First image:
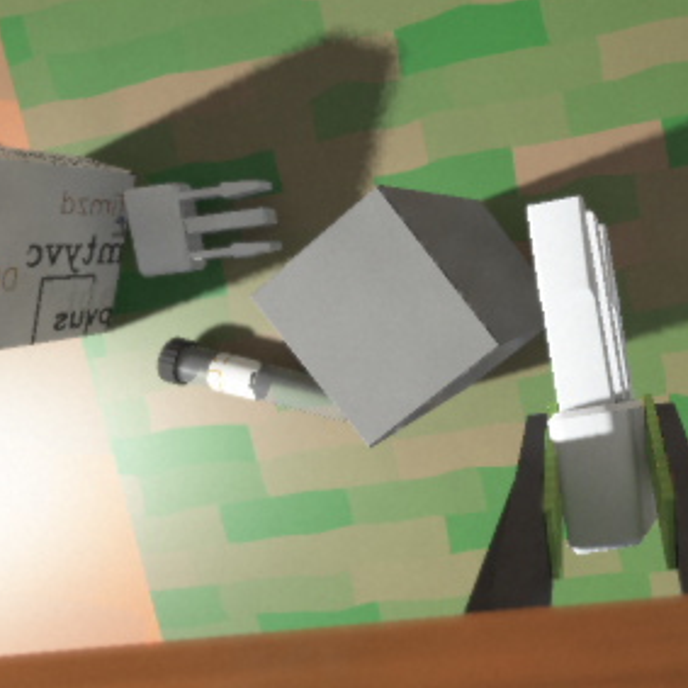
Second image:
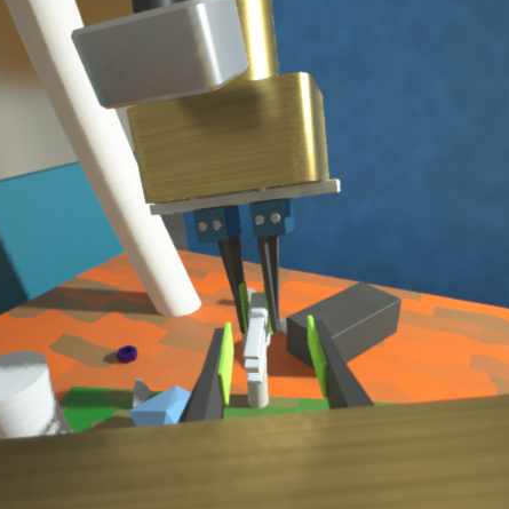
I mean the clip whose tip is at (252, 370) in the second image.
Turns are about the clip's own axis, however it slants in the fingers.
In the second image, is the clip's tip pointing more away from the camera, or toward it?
Toward
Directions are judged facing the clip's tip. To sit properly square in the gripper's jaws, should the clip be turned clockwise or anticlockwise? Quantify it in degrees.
Anticlockwise, 10°
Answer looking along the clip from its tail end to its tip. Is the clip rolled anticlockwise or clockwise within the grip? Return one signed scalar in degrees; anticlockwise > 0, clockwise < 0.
+10
